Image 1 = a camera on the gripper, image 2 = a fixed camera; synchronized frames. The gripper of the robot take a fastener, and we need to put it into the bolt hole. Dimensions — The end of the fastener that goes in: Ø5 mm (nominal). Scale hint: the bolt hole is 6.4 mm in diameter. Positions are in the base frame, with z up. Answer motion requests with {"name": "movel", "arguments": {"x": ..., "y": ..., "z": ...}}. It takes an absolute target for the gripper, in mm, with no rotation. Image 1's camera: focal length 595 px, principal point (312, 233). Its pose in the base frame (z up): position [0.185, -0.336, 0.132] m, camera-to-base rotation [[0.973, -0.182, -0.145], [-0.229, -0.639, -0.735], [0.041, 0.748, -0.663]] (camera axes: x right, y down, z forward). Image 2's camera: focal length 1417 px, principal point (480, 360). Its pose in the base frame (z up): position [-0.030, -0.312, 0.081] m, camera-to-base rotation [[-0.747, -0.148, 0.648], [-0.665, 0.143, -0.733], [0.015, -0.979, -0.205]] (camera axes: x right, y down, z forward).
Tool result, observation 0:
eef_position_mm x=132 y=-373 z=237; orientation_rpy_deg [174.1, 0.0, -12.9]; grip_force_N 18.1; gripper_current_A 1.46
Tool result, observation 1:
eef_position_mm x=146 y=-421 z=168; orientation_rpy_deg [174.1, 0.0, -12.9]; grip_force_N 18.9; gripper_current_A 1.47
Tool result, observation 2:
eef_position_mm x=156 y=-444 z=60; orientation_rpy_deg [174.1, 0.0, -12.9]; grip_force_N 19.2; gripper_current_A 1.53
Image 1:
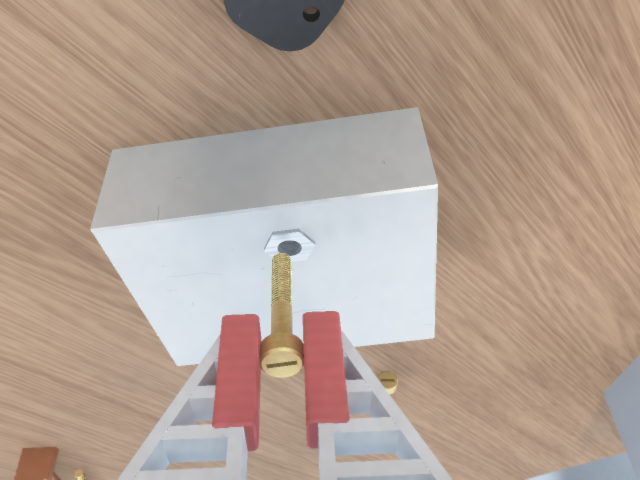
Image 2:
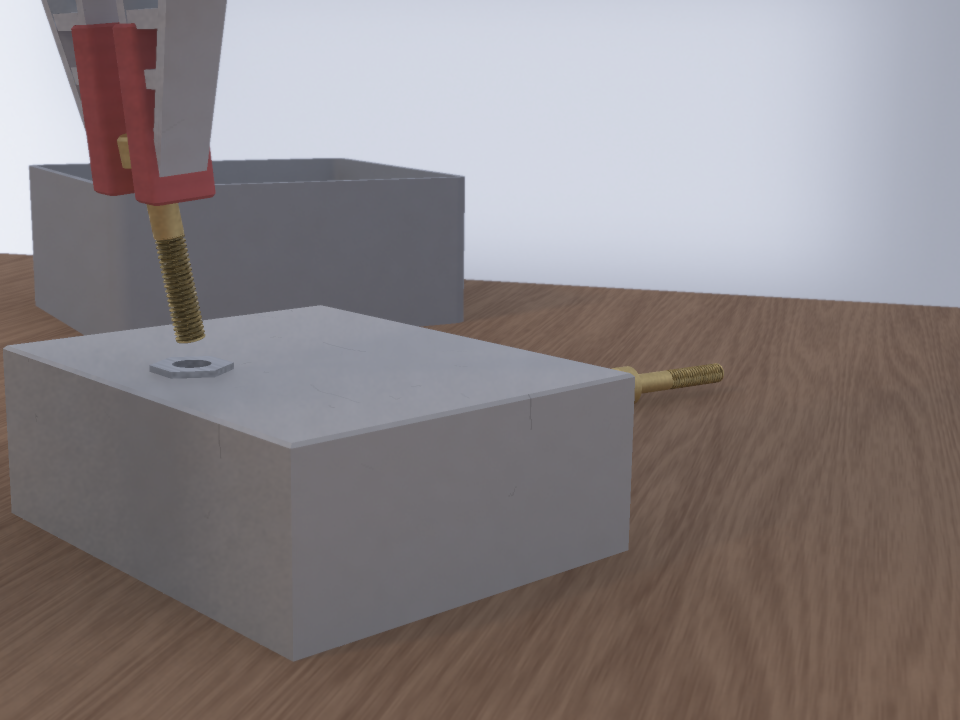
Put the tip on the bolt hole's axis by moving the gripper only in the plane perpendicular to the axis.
{"name": "movel", "arguments": {"x": 158, "y": -445, "z": 60}}
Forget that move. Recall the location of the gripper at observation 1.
x=146 y=-421 z=168
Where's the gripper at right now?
x=156 y=-444 z=60
